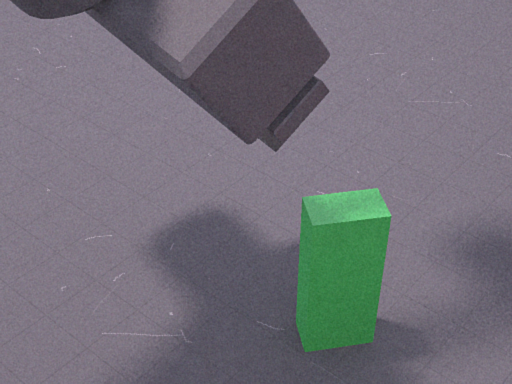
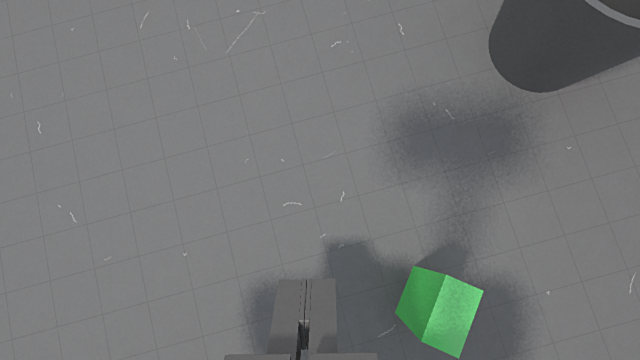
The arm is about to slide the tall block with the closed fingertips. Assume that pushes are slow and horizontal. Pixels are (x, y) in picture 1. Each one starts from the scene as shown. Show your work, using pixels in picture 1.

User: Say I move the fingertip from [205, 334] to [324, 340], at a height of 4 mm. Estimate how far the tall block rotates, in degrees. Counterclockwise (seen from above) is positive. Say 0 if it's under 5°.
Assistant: Center of mass: [339, 273]
Looking along the push, its line passes 8 mm right of the center of mass.
Pushing on the right turns it counterclockwise.
Answer: 30

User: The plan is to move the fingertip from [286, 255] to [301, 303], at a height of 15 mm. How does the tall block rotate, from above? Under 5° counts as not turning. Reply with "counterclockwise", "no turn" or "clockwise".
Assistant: Center of mass: [339, 273]
Looking along the push, its line passes 12 mm right of the center of mass.
Pushing on the right turns it counterclockwise.
Answer: counterclockwise

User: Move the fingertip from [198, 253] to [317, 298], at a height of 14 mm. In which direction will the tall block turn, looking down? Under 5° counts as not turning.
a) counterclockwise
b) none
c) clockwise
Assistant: Center of mass: [339, 273]
The line of the push goes through the center of mass.
The fingertip meets that side 34° from head-on, so it slides along it, and the force ends up right of the center of mass.
That turns it counterclockwise.
Answer: a
